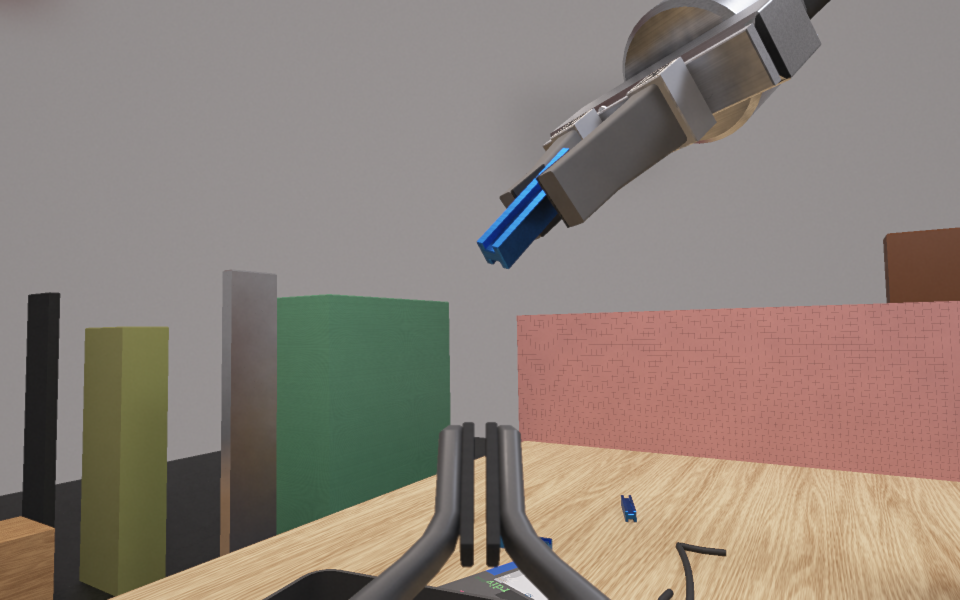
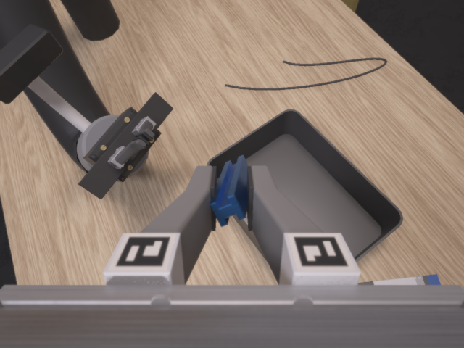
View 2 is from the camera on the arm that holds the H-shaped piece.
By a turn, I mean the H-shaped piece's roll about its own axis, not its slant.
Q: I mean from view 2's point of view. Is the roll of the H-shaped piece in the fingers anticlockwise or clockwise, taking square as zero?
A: Anticlockwise
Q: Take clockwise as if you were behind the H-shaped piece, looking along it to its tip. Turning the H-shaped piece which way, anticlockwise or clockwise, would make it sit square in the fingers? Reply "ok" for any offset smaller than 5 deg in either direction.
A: Clockwise
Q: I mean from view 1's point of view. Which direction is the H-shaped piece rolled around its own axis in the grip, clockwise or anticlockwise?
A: Clockwise
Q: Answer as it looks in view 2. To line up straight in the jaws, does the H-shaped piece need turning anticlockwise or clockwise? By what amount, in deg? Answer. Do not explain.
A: Clockwise, 25 deg
